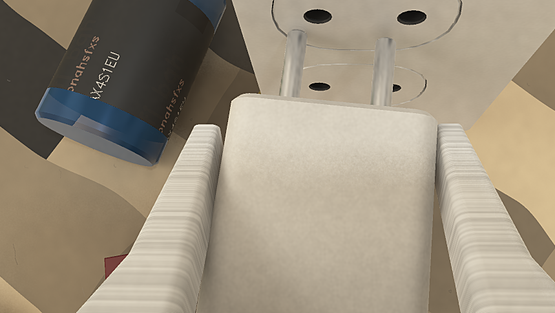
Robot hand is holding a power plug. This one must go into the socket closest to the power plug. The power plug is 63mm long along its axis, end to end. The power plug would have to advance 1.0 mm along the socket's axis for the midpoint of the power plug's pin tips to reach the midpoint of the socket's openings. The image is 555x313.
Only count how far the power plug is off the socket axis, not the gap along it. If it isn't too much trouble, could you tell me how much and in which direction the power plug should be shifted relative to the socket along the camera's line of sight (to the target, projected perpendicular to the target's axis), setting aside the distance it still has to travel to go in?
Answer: 6 mm toward the camera
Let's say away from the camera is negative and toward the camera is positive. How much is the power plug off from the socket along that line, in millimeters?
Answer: -6 mm
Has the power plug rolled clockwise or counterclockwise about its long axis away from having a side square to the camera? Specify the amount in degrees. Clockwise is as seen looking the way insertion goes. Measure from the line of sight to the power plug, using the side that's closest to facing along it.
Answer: Counterclockwise, 1°
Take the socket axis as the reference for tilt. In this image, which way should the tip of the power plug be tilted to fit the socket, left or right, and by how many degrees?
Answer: Left, 5 degrees
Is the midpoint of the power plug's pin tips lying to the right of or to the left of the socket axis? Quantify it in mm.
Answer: Left, 5 mm
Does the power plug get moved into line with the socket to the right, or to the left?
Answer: right
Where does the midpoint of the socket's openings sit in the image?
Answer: (364, 17)
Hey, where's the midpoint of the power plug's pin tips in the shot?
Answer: (341, 37)
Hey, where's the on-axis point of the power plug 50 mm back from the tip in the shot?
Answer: (315, 275)
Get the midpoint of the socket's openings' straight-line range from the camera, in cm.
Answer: 11.1 cm
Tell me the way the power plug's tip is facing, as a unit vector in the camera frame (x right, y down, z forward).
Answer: [0.12, -0.95, 0.28]
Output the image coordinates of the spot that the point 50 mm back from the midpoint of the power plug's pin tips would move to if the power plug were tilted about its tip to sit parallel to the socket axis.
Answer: (336, 277)
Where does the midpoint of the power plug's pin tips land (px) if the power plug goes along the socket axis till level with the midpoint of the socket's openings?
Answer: (341, 32)
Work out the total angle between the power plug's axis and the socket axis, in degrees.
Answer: 5°
